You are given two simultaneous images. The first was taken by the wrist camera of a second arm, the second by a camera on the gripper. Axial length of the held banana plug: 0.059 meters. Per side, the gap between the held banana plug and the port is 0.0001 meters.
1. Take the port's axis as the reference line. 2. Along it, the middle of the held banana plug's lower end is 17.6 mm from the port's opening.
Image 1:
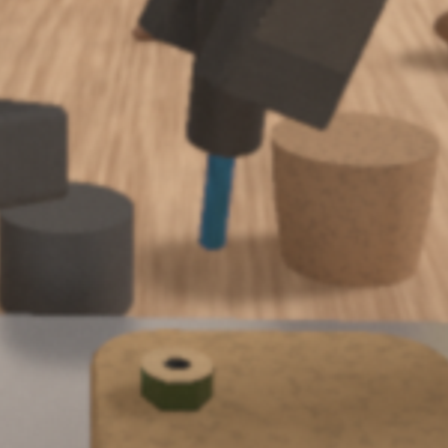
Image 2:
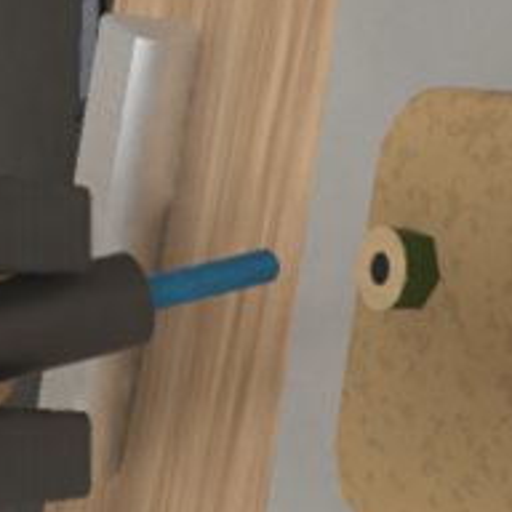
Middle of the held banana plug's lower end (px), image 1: (211, 245)
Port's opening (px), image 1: (176, 364)
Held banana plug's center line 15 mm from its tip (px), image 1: (221, 155)
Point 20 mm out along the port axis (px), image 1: (179, 232)
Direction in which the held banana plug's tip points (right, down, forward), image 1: [-0.03, 0.91, 0.41]
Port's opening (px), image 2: (380, 268)
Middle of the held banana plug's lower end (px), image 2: (273, 264)
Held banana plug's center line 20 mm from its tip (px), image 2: (115, 302)
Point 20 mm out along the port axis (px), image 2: (233, 266)
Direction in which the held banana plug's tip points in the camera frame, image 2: [0.92, -0.23, 0.32]
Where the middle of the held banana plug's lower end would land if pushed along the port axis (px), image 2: (404, 266)
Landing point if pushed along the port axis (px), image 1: (209, 360)

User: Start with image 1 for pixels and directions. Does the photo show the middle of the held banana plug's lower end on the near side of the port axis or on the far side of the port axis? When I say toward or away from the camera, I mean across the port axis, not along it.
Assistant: Far side

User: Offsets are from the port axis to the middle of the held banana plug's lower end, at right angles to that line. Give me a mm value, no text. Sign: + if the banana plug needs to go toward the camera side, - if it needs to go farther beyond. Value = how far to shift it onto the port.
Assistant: 1.7

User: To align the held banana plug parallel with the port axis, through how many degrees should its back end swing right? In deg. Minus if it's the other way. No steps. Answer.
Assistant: -4

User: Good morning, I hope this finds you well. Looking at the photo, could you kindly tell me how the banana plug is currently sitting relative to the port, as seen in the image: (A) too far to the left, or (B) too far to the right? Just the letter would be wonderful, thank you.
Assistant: B

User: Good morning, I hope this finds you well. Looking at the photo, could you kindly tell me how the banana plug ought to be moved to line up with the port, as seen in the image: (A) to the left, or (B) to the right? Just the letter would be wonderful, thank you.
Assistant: A

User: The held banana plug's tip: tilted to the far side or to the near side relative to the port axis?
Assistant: Far side

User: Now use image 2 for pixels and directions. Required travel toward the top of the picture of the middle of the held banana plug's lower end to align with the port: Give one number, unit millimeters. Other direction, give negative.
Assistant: -0.3
